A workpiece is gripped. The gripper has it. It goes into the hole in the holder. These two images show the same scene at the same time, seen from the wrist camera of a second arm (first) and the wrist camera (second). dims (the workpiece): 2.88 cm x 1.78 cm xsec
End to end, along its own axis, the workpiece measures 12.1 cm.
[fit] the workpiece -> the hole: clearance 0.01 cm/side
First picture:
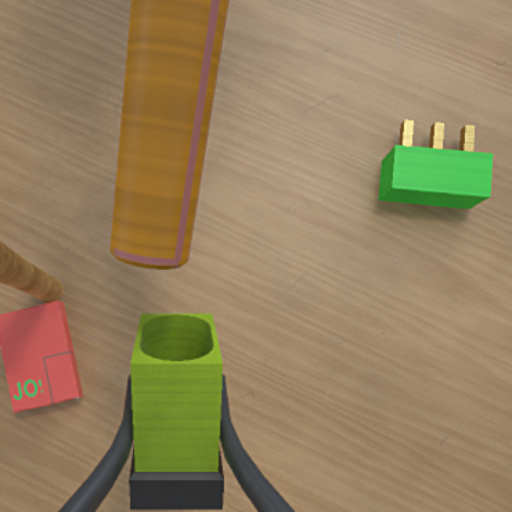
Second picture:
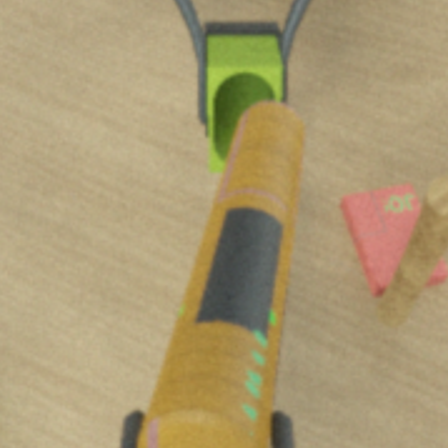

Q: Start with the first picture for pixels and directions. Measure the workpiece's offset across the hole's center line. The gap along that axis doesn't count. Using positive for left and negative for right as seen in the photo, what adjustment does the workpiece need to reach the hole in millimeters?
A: -6.2 mm
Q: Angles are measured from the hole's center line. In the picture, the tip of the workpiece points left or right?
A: left
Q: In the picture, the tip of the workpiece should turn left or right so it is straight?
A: right
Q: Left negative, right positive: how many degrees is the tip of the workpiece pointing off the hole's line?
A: -8°
